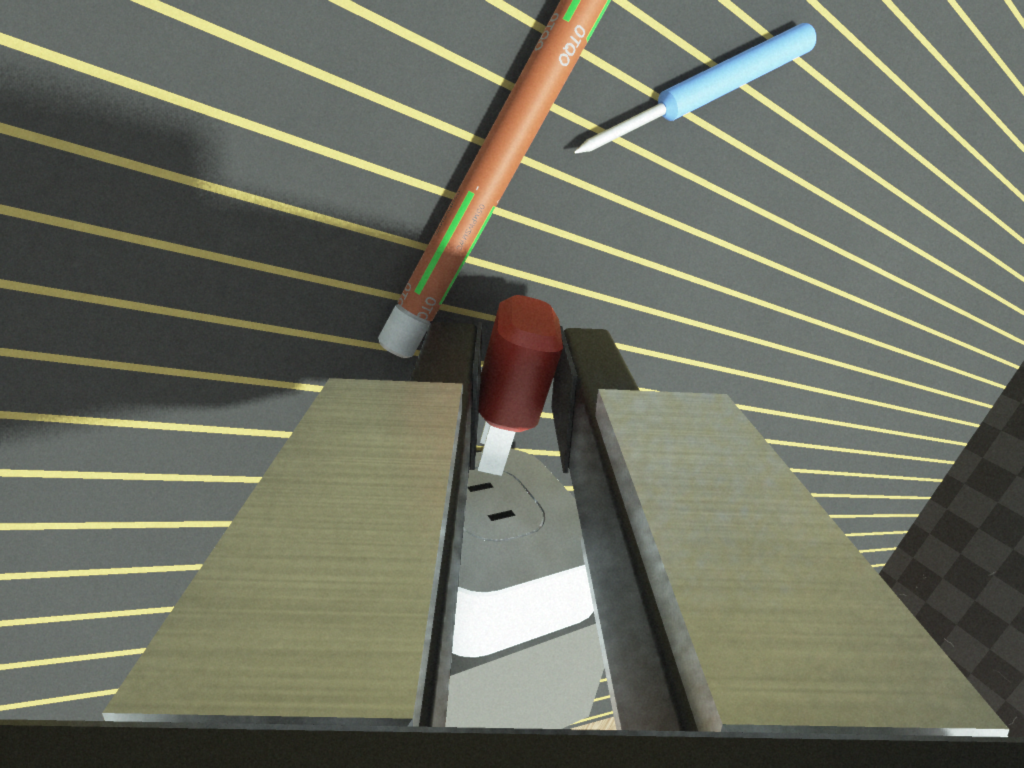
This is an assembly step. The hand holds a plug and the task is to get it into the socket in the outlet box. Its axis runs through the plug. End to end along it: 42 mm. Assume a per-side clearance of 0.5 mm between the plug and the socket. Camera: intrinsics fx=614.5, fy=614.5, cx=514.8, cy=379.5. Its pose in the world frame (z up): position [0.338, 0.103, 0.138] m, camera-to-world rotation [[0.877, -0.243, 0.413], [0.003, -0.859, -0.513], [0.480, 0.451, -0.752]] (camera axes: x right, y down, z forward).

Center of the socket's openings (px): (490, 500)
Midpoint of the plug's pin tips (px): (490, 458)
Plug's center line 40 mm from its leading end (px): (530, 322)
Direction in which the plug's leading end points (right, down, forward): [-0.25, 0.86, 0.45]
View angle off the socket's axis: 53°
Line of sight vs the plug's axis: 56°
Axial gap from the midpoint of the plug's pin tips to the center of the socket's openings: 11.4 mm
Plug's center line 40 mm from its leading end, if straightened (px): (513, 317)
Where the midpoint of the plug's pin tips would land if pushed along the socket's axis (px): (484, 492)
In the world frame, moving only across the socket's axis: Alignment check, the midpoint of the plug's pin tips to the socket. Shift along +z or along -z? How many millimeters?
+z, 3.6 mm
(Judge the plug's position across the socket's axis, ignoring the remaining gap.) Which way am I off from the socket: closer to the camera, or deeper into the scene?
Deeper into the scene.
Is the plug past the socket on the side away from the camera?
Yes
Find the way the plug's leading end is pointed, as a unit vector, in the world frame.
[-0.25, -0.97, -0.07]
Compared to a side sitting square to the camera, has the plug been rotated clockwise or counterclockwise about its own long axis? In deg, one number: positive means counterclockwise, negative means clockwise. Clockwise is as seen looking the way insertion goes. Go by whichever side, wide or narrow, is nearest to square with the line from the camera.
8
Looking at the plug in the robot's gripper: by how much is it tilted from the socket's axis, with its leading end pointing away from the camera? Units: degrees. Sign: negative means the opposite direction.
1
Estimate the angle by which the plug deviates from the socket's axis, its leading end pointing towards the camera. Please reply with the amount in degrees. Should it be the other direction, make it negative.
-1
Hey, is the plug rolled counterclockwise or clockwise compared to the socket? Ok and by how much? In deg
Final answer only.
Clockwise, 29°
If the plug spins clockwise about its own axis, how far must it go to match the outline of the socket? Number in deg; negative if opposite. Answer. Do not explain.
-29
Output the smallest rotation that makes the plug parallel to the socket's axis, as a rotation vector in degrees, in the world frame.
[-4, 1, 4]
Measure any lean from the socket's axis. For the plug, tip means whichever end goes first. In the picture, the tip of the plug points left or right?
left
